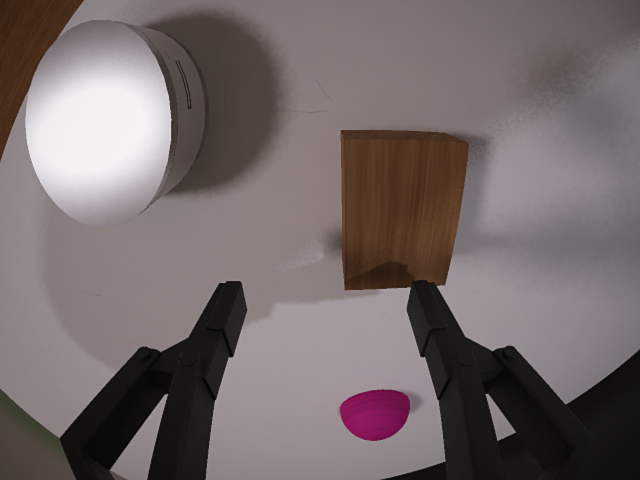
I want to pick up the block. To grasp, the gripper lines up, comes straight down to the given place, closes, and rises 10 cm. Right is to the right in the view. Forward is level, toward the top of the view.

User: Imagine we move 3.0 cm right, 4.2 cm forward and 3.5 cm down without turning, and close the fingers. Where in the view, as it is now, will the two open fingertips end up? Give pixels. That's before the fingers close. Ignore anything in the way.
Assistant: [326, 159] and [465, 164]

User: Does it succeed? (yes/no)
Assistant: yes
